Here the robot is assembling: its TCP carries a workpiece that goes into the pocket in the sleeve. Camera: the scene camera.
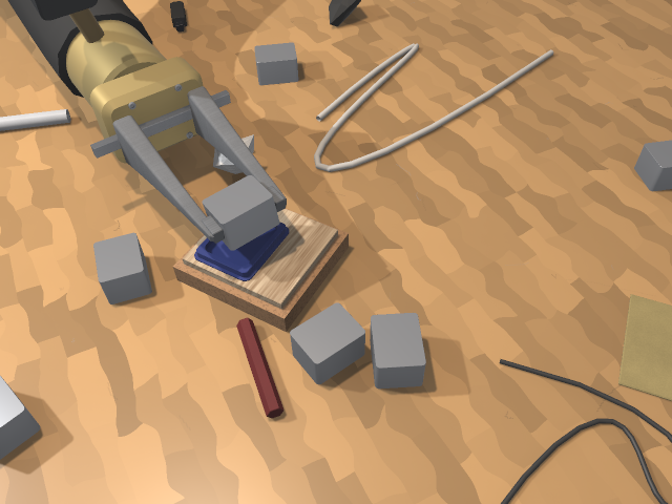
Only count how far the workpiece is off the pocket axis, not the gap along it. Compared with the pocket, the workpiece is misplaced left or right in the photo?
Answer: Right
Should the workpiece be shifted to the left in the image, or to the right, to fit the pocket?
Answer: It should be shifted to the left.
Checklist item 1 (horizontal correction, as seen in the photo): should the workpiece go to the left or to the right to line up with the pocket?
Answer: Left
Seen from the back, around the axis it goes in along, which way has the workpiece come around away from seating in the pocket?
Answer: Clockwise
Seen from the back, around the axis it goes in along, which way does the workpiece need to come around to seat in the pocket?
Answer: Counterclockwise
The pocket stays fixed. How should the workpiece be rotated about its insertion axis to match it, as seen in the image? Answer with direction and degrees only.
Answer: counterclockwise 24.7 degrees
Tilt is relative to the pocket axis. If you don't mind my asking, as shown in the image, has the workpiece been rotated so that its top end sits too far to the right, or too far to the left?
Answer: Its top end sits 5.6° too far to the left.
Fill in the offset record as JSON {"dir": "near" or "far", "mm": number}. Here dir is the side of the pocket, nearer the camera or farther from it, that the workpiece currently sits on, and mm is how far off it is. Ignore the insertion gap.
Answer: {"dir": "near", "mm": 4}
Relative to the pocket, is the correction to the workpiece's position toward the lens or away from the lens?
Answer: Away from the lens
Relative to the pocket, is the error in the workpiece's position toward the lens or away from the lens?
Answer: Toward the lens
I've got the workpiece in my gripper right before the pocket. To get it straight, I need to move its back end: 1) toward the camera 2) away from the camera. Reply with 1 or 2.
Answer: 1
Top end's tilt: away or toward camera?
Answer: away
